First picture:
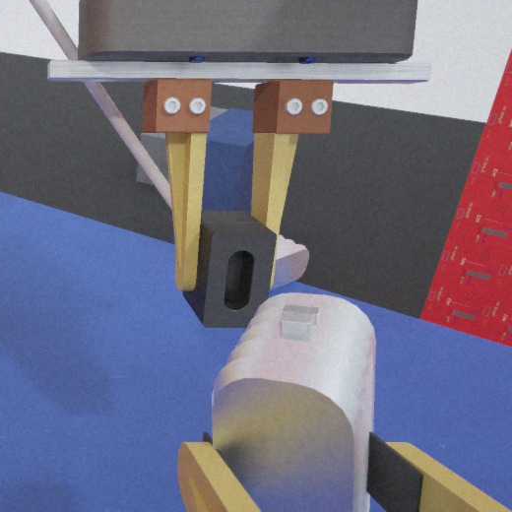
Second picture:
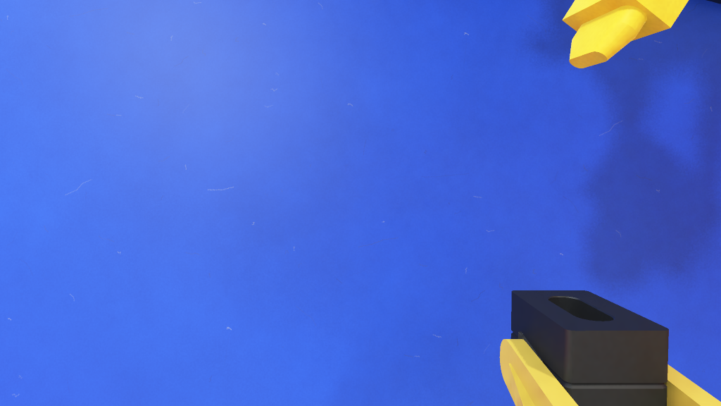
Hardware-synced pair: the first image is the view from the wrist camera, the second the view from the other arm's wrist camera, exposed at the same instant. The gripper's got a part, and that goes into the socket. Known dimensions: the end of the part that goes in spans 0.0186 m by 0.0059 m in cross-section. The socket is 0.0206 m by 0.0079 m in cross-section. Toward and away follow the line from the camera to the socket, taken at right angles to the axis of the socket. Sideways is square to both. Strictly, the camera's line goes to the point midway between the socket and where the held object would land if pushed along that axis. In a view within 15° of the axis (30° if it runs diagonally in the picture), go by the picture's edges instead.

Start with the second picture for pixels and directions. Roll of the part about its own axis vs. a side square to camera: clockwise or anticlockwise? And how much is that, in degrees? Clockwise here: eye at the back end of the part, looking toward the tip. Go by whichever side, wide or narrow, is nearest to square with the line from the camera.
anticlockwise, 23°
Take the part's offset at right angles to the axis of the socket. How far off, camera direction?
3.3 mm too close to the camera.
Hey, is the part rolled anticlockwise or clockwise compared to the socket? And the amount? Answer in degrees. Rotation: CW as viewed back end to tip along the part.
anticlockwise, 8°
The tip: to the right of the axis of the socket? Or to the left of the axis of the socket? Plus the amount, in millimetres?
right, 0.8 mm
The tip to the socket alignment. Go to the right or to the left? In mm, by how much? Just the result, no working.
left, 0.8 mm
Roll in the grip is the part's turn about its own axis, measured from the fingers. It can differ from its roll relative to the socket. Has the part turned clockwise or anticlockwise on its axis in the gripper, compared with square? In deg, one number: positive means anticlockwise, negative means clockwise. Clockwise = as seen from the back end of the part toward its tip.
7
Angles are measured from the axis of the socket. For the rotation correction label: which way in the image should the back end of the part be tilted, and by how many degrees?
Left, 29°
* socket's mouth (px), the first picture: (239, 281)
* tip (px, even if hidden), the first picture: (326, 356)
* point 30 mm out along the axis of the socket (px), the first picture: (277, 322)
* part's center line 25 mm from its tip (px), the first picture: (310, 406)
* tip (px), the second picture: (587, 60)
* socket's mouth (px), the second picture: (578, 307)
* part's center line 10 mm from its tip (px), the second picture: (613, 20)
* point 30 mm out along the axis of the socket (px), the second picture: (581, 176)
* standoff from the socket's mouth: 55.2 mm
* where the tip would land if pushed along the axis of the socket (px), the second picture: (582, 311)
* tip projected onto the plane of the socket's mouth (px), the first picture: (242, 271)
